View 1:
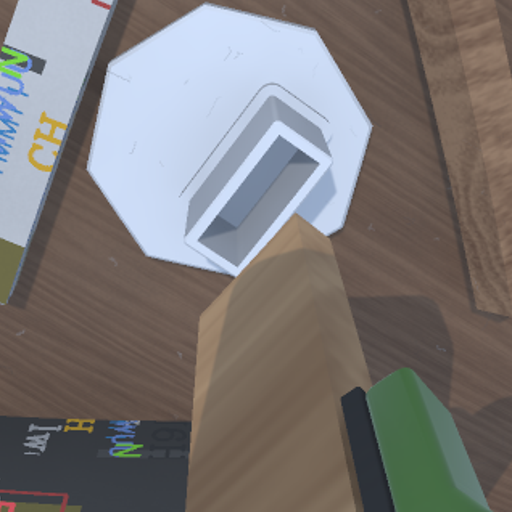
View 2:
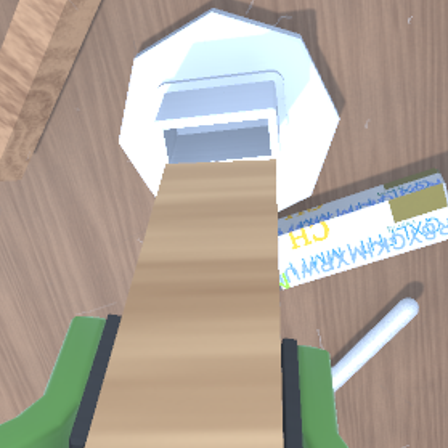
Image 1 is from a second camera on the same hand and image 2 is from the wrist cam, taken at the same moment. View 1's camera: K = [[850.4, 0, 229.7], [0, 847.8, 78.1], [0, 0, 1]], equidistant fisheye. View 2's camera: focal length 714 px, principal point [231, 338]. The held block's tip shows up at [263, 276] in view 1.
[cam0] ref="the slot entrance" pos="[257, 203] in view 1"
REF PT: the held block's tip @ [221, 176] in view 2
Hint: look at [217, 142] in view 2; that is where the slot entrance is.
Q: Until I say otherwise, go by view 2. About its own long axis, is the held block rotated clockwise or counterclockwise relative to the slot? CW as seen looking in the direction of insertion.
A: Clockwise
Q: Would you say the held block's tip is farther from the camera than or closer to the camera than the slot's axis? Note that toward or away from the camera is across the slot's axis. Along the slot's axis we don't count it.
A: Closer
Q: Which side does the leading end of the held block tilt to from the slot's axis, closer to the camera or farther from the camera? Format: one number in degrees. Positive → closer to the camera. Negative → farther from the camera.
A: 0
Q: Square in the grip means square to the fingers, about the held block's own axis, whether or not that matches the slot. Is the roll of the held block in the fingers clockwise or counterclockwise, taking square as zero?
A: Counterclockwise
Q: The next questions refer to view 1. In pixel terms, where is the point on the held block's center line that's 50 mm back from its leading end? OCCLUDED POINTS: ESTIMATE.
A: [282, 491]
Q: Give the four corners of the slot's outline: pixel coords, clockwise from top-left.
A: [279, 134], [320, 163], [237, 267], [197, 240]
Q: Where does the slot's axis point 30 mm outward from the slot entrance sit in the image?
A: [264, 275]
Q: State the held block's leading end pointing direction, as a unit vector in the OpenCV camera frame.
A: [0.00, -0.20, 0.98]
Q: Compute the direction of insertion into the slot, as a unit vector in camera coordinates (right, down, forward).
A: [0.00, -0.20, 0.98]
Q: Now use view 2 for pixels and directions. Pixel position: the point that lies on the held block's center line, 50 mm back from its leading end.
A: [203, 321]
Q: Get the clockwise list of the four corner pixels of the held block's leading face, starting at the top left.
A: [169, 165], [272, 161], [273, 186], [172, 190]
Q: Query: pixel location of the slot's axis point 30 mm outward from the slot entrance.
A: [208, 201]
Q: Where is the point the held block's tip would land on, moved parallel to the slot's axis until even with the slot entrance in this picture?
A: [227, 132]
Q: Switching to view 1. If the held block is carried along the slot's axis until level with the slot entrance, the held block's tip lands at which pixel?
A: [258, 220]
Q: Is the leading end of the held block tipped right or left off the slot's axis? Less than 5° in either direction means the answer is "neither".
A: neither
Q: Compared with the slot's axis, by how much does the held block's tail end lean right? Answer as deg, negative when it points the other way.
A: 0
